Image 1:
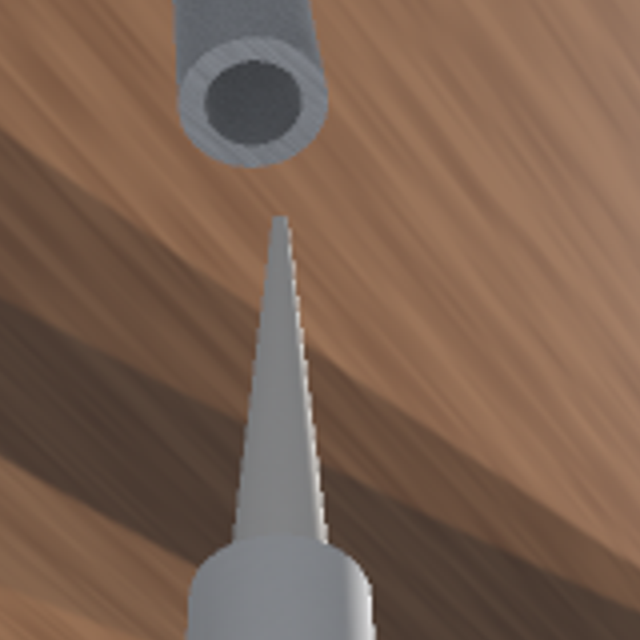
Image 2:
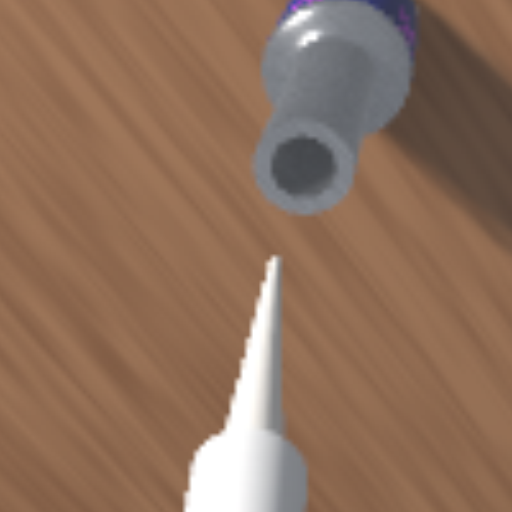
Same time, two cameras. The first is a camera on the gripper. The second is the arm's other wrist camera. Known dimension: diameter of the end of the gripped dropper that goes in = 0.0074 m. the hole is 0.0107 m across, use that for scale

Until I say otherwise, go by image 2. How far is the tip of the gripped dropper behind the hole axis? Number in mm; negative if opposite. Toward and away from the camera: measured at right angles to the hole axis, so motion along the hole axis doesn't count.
+3.6
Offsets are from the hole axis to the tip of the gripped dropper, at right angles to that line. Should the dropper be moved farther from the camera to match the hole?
No
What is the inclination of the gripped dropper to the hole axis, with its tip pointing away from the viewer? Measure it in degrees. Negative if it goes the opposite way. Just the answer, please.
-1
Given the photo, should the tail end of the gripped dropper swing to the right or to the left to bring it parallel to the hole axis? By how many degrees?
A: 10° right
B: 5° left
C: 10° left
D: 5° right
B
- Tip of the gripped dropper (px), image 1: [280, 221]
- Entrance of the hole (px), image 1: [253, 103]
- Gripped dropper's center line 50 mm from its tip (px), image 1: [280, 601]
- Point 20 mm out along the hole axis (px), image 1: [266, 205]
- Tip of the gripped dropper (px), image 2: [275, 261]
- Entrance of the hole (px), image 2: [303, 167]
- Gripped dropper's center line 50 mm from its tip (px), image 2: [249, 475]
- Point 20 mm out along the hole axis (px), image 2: [287, 216]
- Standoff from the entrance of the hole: 28.0 mm
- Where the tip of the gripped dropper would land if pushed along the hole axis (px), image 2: [299, 187]
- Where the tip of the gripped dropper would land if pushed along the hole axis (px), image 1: [259, 75]
